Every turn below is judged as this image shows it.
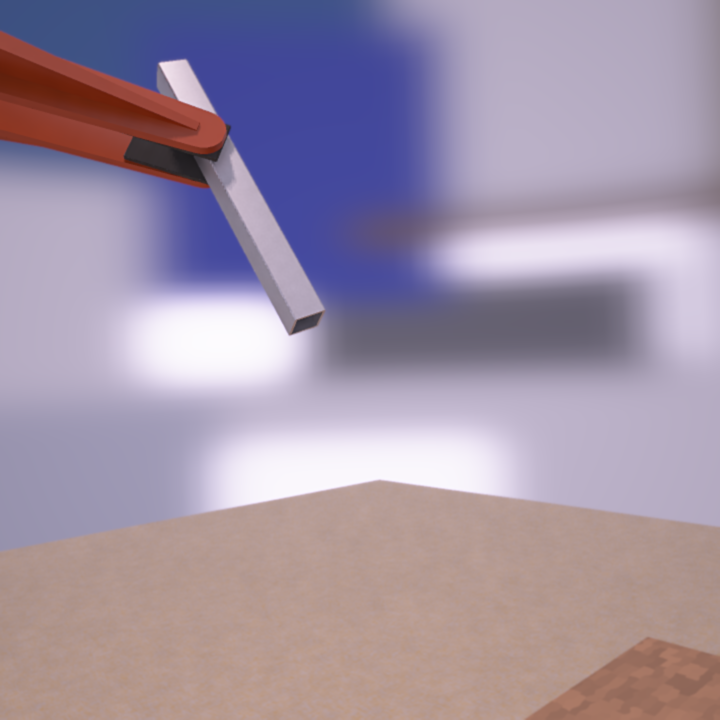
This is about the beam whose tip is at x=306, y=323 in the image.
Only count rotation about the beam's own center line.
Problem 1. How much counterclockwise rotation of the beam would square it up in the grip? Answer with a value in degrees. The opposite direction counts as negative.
7
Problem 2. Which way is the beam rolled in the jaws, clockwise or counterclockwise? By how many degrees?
7 degrees clockwise
